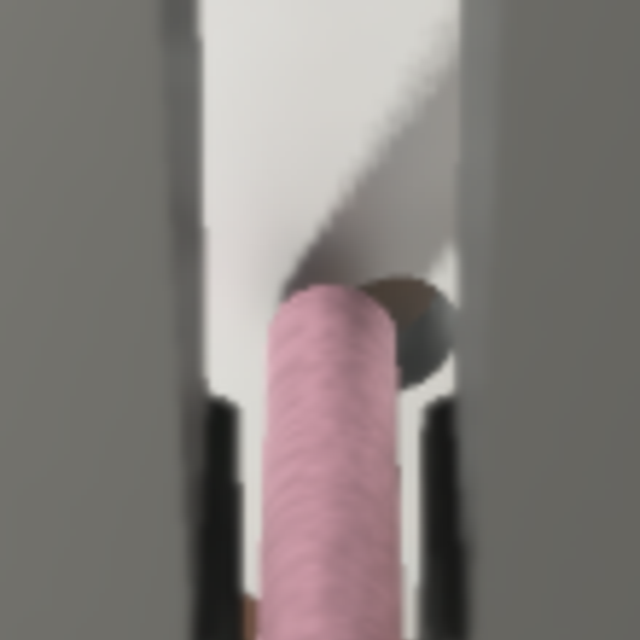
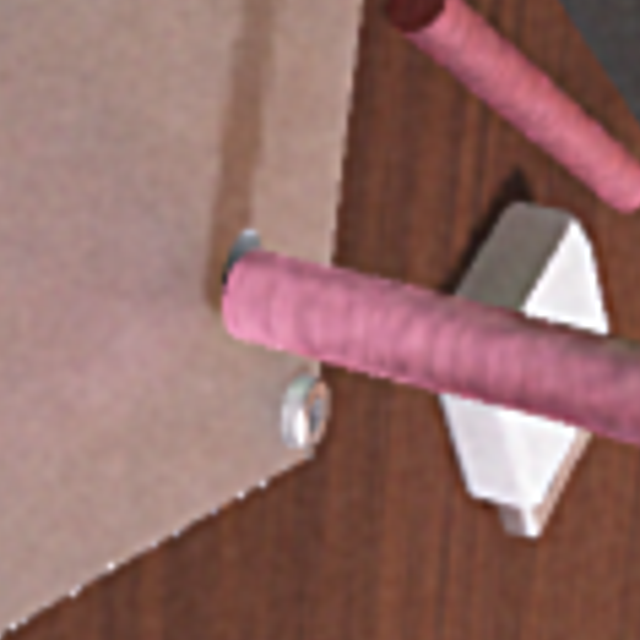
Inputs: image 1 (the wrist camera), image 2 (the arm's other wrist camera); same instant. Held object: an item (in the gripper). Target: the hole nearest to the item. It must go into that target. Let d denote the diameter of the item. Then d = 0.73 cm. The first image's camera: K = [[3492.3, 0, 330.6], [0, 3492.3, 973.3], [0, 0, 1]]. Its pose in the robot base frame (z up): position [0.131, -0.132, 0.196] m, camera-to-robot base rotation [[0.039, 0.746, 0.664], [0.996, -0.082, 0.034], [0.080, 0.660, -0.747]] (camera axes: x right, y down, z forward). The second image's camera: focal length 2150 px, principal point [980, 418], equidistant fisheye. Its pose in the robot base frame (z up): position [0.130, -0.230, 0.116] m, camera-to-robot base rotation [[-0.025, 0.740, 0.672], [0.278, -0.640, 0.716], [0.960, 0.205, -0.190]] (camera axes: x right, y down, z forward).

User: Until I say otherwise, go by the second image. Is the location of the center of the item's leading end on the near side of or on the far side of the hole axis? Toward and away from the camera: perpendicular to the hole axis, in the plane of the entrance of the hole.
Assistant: Near side
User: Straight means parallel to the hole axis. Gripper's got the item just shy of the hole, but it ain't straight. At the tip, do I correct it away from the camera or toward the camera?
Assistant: Toward
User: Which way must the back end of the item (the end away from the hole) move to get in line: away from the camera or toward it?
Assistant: Away from the camera
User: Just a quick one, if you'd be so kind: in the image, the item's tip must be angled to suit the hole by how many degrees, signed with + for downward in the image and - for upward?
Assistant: +3°
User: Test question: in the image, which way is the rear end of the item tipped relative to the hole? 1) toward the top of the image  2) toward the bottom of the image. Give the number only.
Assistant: 2
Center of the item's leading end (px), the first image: [331, 343]
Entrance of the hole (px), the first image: [390, 336]
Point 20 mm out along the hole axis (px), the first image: [469, 551]
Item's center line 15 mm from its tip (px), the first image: [331, 485]
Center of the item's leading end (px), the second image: [251, 294]
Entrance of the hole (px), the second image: [242, 278]
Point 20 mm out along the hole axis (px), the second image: [468, 319]
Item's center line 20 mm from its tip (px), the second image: [459, 347]
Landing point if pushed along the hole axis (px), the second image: [218, 288]
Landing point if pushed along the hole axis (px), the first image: [321, 314]
